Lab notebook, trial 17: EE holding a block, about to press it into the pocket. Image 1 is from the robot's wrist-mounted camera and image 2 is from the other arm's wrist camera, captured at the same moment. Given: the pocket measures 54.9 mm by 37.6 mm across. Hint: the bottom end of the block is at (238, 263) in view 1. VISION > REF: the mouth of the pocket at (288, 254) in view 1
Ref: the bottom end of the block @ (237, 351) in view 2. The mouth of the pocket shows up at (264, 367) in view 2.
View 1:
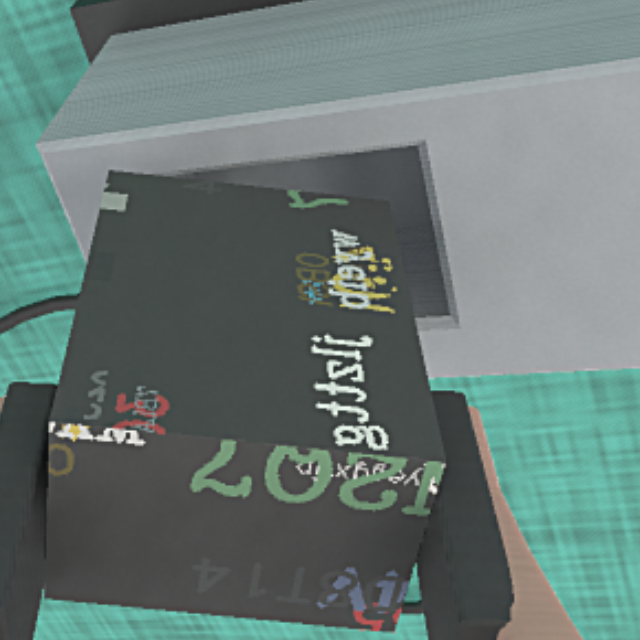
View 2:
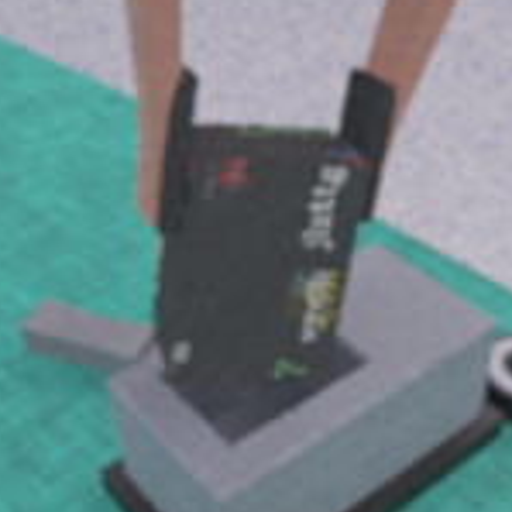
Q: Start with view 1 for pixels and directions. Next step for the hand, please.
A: Tilt the block's rear end 10 deg left and 9 deg away from the camera, pivoting on its leading end. Twist it 22 deg counterclockwise, as seen from its rear end. Move the block 8 mm right. Then guide it straight in.
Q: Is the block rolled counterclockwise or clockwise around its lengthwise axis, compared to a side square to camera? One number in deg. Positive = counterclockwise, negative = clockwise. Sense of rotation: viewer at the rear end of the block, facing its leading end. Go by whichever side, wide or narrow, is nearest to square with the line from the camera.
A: -6
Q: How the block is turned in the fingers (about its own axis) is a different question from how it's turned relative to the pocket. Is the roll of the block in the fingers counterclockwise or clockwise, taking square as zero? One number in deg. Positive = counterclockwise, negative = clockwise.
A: -6
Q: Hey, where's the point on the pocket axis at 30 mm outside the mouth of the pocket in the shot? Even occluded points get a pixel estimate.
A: (254, 357)
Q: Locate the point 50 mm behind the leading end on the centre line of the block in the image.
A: (235, 439)
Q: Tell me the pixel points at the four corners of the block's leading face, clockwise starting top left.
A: (109, 169), (389, 200), (356, 348), (99, 321)
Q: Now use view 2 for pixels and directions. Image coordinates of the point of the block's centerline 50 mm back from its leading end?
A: (258, 205)
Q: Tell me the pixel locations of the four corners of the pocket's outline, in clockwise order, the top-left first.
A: (161, 373), (292, 304), (365, 360), (230, 441)
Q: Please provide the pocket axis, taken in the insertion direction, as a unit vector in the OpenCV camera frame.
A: [-0.04, 0.72, 0.69]
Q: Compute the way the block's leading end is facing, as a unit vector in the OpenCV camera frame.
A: [-0.18, 0.83, 0.53]
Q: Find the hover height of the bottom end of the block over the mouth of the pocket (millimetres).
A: 8 mm
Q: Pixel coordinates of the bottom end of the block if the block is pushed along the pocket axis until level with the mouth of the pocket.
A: (238, 369)
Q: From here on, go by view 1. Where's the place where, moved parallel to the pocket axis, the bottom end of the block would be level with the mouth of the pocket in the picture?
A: (247, 239)
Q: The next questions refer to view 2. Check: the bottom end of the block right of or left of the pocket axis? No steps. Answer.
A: Left
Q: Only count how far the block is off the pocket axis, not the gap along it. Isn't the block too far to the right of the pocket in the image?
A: No
